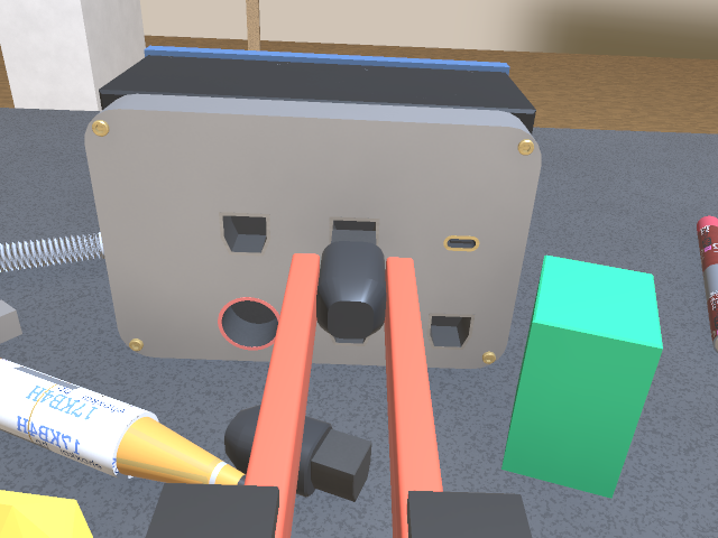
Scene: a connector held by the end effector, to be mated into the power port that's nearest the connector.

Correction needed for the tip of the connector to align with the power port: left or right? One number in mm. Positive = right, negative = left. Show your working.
Tip at (353, 247), power port at (353, 239)
Gap along the axis ≈ 5.7 mm
Pushed straight in, it lands at (353, 239)
Its miss has a component of 0.0 px right
Scale that way ≈ 3.27 px/mm
Offset = 0.0 / 3.27 = 0.0 mm
Final answer: 0.0
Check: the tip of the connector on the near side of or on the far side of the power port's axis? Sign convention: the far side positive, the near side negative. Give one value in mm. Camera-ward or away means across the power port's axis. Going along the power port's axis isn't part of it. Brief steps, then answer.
Tip at (353, 247), power port at (353, 239)
Gap along the axis ≈ 5.7 mm
Pushed straight in, it lands at (353, 239)
Its miss has a component of 0.2 px to the far side
Scale that way ≈ 2.92 px/mm
Offset = 0.2 / 2.92 = 0.1 mm
Final answer: 0.1
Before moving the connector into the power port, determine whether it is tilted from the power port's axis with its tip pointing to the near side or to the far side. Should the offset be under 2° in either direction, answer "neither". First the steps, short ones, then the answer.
If it were straight, the connector would be seen about 28° from end-on
It's seen about 28° from end-on
Its tail end leans 28 - 28 = 0°
Final answer: neither
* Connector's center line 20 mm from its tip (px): (352, 282)
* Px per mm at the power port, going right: 3.3
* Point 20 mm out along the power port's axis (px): (352, 271)
